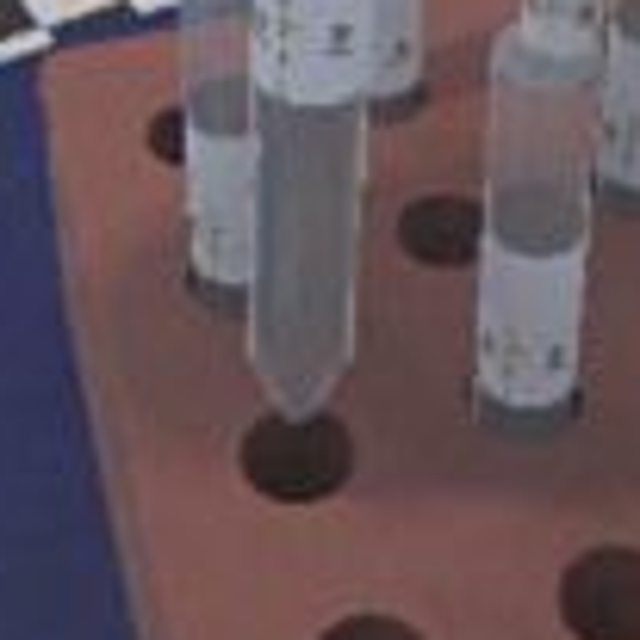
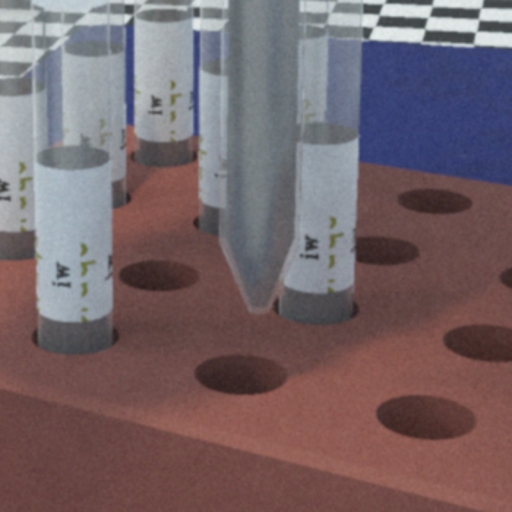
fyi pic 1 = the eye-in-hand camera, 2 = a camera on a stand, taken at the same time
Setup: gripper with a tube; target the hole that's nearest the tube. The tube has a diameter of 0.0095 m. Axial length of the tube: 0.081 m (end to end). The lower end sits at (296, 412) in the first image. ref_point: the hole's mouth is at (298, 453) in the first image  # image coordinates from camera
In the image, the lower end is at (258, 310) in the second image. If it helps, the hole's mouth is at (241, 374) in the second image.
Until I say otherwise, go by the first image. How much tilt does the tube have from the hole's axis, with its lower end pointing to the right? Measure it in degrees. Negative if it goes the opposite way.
-3

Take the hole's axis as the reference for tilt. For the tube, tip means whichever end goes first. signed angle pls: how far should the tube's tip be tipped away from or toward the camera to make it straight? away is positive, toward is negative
+2°

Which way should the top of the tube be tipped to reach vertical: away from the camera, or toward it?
toward

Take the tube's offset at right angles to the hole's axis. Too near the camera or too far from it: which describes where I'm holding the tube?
Too near the camera.

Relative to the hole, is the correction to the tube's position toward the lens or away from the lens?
Away from the lens
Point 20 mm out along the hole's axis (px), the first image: (294, 308)
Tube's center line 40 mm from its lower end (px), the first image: (310, 71)
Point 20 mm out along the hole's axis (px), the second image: (243, 220)
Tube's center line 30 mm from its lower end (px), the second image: (262, 65)
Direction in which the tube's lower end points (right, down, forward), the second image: [0.02, 0.97, 0.24]
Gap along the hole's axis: 0.92 cm
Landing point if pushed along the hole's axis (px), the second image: (257, 380)
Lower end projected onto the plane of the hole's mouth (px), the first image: (298, 476)
